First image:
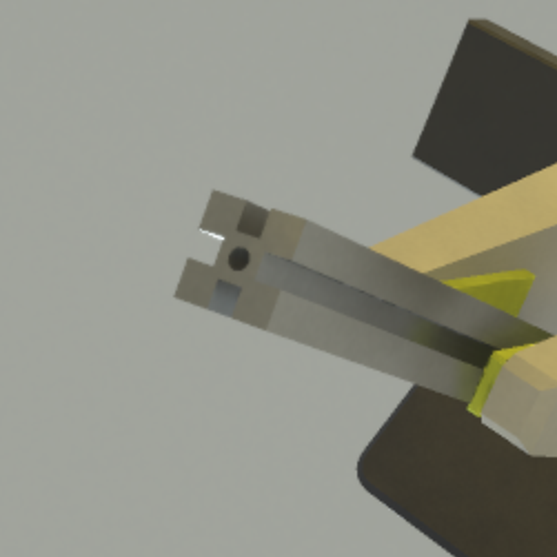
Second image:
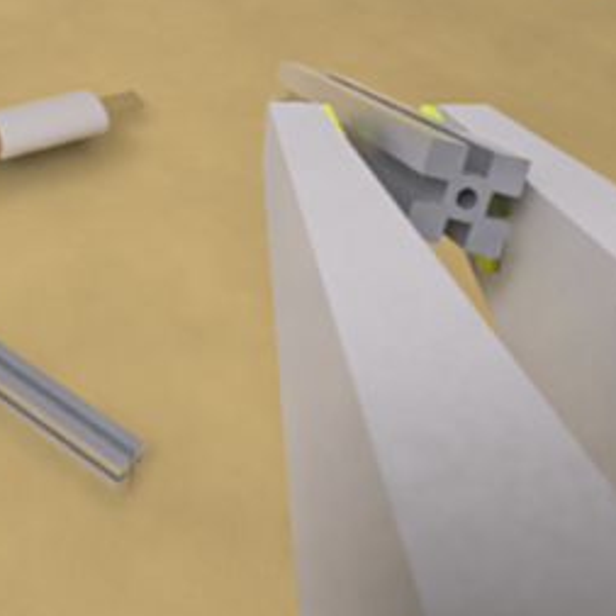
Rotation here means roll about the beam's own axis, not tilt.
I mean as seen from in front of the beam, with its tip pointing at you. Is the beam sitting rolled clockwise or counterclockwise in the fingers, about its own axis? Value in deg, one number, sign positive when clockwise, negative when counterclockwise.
-13

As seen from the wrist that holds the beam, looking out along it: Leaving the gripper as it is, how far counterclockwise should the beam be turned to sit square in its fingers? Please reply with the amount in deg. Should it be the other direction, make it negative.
13

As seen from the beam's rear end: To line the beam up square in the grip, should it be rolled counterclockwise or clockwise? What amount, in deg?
counterclockwise, 13 deg
